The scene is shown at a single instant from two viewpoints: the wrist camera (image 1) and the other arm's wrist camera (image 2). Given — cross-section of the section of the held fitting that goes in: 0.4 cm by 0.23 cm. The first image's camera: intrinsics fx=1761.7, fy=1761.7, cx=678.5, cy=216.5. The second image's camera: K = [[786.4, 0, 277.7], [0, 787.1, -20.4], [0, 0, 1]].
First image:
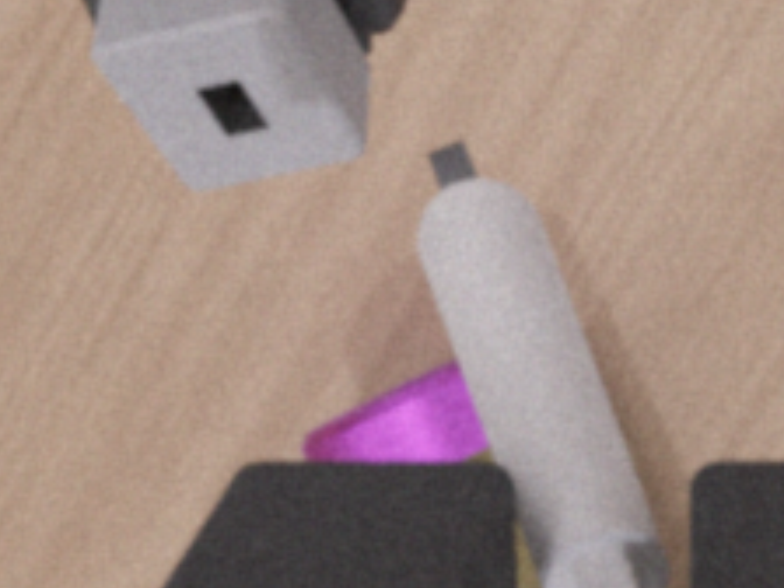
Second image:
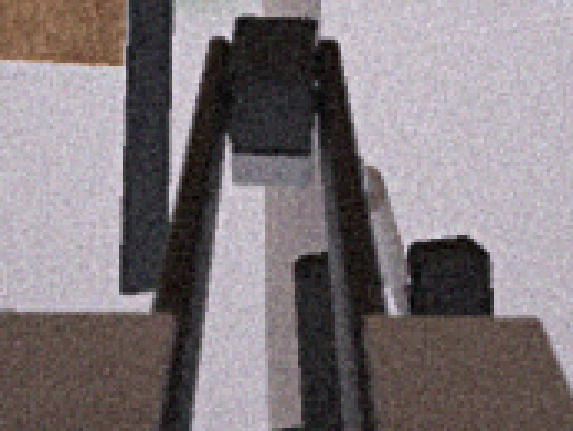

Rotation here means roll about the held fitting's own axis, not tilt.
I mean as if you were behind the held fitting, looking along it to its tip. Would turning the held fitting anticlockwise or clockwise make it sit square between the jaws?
Clockwise
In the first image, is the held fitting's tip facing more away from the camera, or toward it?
Away
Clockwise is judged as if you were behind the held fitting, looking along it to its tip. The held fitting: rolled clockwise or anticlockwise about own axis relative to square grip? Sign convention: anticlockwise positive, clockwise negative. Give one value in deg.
11
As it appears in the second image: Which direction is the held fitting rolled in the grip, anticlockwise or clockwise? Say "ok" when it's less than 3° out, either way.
Clockwise
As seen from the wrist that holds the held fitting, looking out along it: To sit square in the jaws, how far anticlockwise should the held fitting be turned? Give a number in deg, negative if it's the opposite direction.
-11
